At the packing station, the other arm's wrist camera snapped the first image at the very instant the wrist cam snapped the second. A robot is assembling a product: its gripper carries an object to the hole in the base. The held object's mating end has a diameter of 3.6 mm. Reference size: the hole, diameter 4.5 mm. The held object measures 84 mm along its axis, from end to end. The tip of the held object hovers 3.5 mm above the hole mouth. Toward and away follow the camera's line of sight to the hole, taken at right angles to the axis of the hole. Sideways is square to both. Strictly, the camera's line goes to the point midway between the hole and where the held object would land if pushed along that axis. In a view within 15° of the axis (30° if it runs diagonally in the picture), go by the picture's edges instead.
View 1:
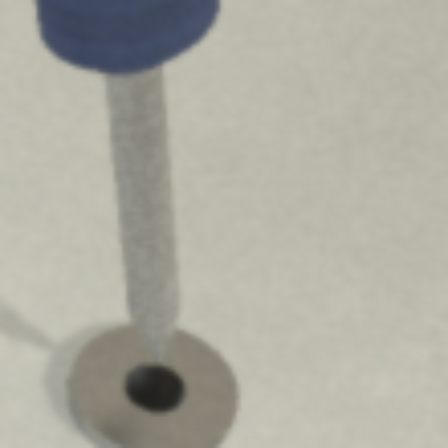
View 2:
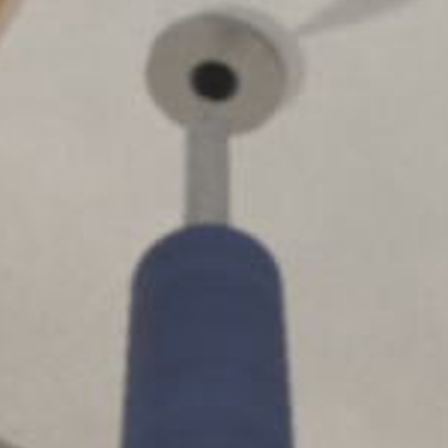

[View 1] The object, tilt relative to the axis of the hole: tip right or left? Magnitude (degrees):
right, 16°
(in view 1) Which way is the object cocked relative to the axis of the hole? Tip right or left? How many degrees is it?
right, 16°
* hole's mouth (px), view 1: (154, 388)
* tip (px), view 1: (159, 360)
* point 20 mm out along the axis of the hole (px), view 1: (223, 200)
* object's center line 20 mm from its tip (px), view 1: (140, 153)
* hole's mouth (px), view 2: (213, 81)
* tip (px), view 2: (206, 101)
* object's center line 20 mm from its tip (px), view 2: (206, 213)
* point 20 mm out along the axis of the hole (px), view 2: (169, 235)
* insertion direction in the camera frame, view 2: [0.10, -0.50, 0.86]
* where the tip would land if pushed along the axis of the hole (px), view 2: (213, 76)
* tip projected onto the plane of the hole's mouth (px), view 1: (148, 390)
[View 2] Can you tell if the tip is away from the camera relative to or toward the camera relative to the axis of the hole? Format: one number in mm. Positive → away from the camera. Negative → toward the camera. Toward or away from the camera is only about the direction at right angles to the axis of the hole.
-0.5
